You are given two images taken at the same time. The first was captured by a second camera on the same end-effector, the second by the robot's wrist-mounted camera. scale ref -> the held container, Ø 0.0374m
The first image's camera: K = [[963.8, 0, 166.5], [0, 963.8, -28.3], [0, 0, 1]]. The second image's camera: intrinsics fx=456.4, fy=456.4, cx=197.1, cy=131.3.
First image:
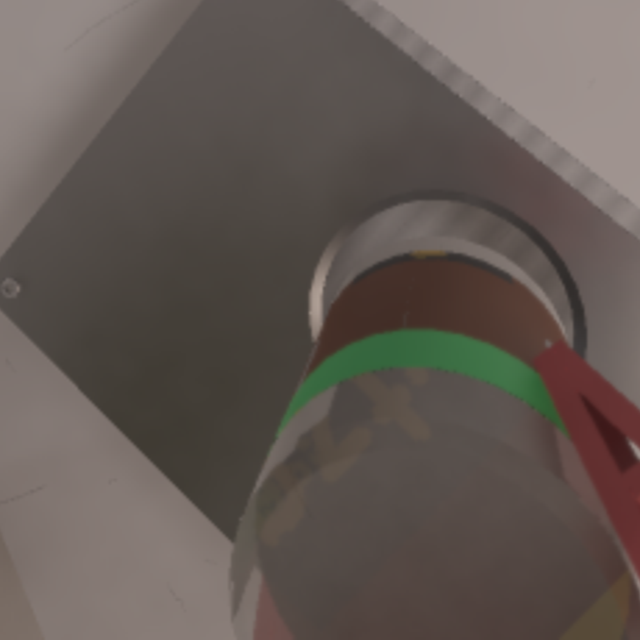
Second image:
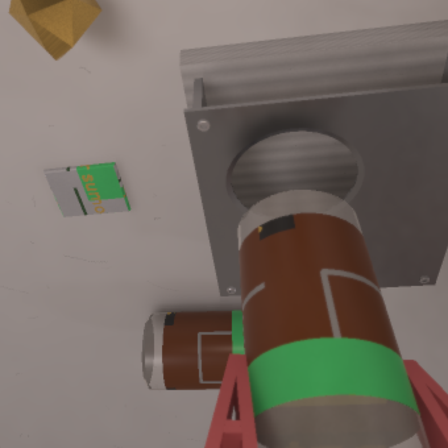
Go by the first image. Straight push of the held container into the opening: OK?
Yes. It's lined up and straight, so guide it straight in.
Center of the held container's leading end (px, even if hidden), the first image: (443, 350)
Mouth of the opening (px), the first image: (442, 323)
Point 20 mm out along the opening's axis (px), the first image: (440, 365)
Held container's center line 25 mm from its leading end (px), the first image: (440, 417)
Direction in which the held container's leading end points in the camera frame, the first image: [0.30, 0.01, 0.96]
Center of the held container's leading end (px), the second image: (296, 225)
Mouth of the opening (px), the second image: (293, 181)
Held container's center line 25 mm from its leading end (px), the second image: (309, 297)
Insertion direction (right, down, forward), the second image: [0.02, -0.63, 0.77]
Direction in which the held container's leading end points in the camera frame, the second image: [0.02, -0.63, 0.77]
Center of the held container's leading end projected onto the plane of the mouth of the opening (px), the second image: (288, 183)
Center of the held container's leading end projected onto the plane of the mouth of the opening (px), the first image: (445, 312)

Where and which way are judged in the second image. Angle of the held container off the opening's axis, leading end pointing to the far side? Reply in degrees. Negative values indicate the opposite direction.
0
